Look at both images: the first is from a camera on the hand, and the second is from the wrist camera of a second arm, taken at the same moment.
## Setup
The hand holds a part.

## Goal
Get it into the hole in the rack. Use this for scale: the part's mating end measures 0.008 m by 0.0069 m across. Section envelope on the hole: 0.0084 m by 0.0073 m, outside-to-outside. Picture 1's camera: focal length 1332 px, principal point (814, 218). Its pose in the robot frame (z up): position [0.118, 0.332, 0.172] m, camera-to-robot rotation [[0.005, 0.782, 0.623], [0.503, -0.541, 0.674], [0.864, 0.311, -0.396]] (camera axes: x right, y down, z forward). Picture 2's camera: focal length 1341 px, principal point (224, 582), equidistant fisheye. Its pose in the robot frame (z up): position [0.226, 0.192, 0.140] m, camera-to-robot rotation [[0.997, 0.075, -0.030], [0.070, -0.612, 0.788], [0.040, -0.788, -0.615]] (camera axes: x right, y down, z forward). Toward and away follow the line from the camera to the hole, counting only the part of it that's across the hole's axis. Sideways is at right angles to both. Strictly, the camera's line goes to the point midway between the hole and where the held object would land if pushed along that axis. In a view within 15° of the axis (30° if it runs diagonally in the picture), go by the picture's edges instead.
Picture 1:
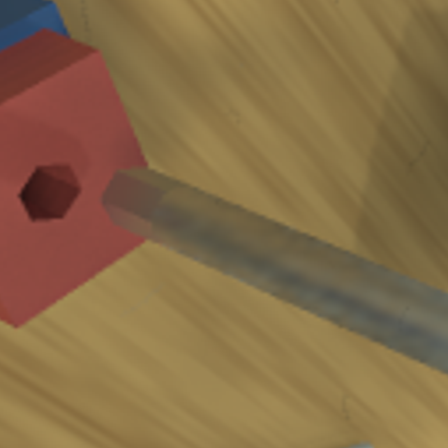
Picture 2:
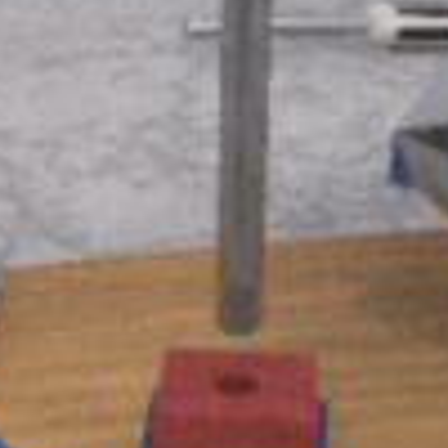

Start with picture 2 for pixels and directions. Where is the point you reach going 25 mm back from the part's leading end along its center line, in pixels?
(241, 196)
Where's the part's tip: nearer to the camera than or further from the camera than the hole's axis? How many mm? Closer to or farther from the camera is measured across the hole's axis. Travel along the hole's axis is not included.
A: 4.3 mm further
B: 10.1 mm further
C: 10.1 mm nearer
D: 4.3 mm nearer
A
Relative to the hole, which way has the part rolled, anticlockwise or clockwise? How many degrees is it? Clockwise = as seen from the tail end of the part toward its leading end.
3° anticlockwise
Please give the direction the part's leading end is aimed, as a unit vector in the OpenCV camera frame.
[-0.02, 0.79, 0.61]
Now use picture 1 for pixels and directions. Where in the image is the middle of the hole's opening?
(50, 192)
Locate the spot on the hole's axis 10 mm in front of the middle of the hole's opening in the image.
(103, 217)
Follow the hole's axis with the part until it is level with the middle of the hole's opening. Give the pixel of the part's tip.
(80, 172)
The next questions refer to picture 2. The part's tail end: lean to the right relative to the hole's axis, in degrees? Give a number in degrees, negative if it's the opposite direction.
-1
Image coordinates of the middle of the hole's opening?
(236, 385)
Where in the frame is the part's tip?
(238, 328)
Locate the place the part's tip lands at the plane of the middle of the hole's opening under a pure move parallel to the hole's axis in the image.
(236, 373)
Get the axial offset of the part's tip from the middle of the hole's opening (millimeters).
9.0
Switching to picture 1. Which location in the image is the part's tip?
(127, 193)
